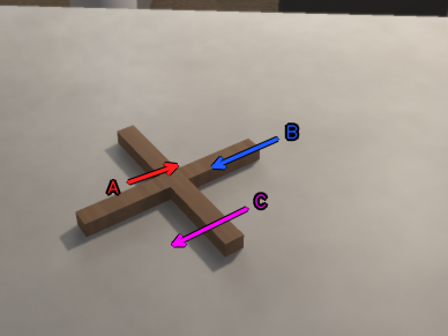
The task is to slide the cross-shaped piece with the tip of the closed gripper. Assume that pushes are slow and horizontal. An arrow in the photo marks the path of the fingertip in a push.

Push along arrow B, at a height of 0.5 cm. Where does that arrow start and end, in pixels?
From (276, 139) to (214, 166)

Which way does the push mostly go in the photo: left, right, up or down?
left

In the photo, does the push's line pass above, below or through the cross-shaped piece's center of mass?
Through it

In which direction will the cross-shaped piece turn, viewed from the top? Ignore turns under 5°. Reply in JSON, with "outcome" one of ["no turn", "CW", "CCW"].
{"outcome": "no turn"}
